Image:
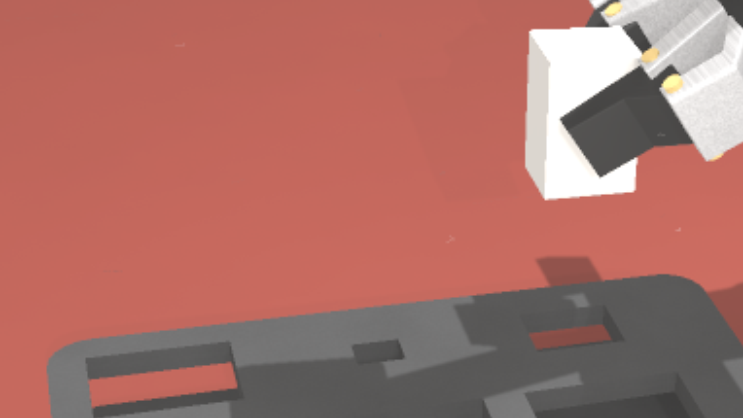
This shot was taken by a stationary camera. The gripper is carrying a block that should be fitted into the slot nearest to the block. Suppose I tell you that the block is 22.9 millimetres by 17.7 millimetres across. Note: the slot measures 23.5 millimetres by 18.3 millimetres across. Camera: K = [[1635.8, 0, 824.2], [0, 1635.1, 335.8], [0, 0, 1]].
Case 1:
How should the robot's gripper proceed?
It's lined up and straight, so push it straight in.

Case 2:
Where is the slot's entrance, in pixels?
[571, 327]

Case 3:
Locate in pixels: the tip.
[579, 180]

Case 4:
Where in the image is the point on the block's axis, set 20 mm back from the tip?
[583, 107]

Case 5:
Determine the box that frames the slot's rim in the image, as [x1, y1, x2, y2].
[518, 304, 625, 352]

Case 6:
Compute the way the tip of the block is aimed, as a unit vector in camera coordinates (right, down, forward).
[-0.13, 0.84, 0.53]

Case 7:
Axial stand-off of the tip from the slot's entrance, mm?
43.8 mm

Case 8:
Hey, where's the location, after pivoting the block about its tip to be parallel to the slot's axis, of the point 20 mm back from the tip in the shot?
[582, 107]

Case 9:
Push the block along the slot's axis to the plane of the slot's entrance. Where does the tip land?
[571, 327]

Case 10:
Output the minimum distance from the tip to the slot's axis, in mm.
0.1
